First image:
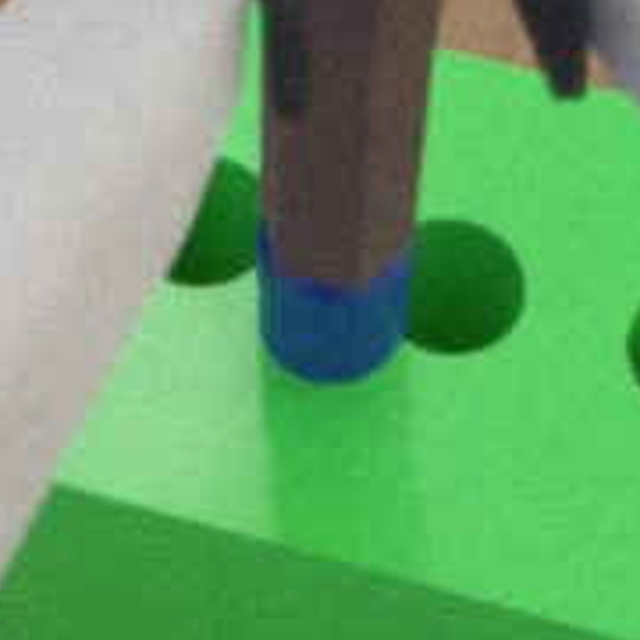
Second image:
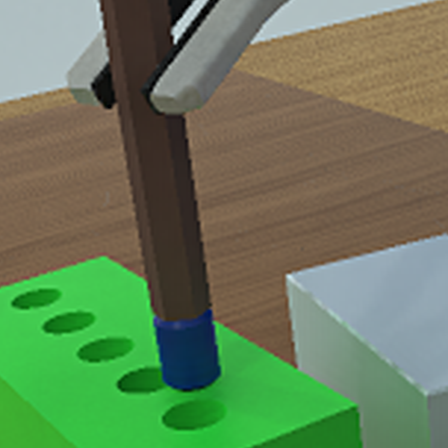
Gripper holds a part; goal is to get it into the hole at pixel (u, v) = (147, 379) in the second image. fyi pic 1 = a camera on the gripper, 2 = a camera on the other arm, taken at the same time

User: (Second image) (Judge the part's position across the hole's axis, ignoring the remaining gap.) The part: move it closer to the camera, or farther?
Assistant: Farther
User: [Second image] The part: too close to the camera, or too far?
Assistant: Too close
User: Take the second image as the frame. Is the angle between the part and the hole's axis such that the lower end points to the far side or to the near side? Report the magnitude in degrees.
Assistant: far side, 1°
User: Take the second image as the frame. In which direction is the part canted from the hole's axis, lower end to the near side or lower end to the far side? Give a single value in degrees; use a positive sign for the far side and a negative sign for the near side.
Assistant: +1
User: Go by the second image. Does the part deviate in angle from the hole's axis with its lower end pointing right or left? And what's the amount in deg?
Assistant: left, 1°
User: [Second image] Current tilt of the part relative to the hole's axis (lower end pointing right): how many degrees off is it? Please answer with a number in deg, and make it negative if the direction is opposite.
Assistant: -1
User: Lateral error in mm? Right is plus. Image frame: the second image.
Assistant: 6.7 mm
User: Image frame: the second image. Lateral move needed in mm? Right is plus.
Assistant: -6.7 mm
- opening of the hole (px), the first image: (449, 285)
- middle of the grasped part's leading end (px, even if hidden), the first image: (331, 324)
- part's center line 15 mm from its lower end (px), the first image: (338, 190)
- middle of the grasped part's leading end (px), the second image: (192, 381)
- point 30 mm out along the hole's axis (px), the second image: (109, 187)
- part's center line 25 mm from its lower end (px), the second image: (167, 220)
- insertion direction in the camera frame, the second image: [0.13, 0.88, 0.46]
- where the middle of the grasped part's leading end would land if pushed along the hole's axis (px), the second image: (193, 382)
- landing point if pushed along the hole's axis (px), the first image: (330, 326)
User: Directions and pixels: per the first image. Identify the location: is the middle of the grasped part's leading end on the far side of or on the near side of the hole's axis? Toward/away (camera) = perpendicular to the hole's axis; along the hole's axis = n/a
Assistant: near side
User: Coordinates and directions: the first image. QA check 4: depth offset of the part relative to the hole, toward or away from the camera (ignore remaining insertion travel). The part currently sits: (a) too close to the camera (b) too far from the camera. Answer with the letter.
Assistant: a
